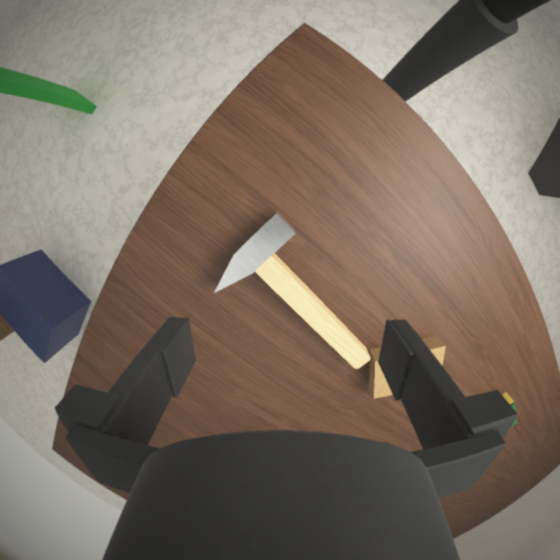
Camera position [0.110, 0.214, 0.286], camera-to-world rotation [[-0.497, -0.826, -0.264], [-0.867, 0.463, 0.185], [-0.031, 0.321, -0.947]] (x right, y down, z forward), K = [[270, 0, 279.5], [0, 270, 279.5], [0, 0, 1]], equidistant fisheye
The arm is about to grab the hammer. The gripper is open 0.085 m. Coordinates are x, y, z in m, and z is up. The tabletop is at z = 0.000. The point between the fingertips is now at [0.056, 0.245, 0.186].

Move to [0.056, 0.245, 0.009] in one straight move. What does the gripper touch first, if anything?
The hammer

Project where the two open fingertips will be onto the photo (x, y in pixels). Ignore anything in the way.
[247, 251] and [328, 252]

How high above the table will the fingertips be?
0.009 m

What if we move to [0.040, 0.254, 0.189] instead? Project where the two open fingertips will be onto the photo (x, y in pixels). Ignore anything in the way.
[197, 373] and [376, 376]

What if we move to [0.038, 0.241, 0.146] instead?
[236, 325] and [377, 325]

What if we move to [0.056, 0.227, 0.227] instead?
[196, 386] and [462, 378]

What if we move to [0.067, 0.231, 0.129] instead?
[230, 268] and [367, 269]

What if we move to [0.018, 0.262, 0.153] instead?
[224, 368] and [360, 368]

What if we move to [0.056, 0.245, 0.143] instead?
[216, 301] and [359, 303]

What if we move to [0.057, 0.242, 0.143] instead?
[217, 298] and [362, 299]

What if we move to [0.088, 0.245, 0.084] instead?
[212, 238] and [323, 237]
